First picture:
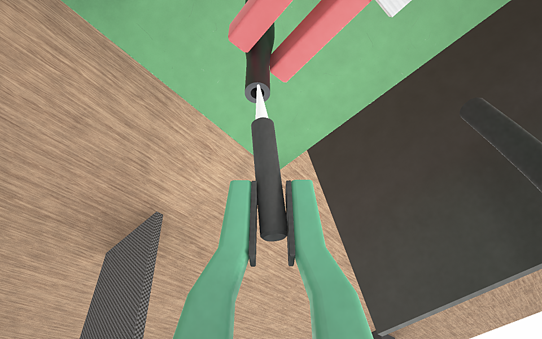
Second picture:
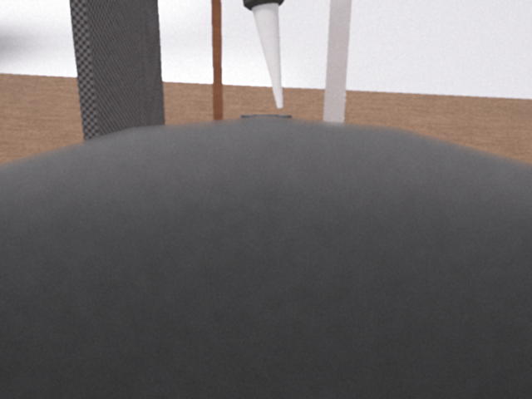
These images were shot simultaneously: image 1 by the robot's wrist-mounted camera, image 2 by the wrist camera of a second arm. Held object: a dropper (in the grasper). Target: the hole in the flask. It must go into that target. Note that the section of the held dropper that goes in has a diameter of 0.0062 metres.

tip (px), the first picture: [258, 85]
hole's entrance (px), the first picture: [257, 93]
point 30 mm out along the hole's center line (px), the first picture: [256, 136]
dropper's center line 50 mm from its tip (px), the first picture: [268, 176]
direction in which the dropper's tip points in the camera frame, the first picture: [-0.10, -0.85, 0.52]
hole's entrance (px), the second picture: [266, 115]
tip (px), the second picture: [280, 107]
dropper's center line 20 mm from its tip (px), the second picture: [267, 21]
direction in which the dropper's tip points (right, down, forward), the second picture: [0.15, 0.98, 0.13]
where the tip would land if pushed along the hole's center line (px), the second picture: [280, 115]
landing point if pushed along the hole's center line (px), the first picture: [258, 83]
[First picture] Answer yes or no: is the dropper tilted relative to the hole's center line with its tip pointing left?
yes
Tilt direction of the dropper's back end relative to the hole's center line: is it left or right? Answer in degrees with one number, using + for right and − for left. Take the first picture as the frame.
5.1
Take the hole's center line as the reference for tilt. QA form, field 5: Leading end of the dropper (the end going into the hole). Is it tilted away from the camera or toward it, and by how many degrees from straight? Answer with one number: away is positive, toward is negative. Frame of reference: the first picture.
-7.7°
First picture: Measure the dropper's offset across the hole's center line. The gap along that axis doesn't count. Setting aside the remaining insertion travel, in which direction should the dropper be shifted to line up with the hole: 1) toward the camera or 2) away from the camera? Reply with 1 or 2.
2
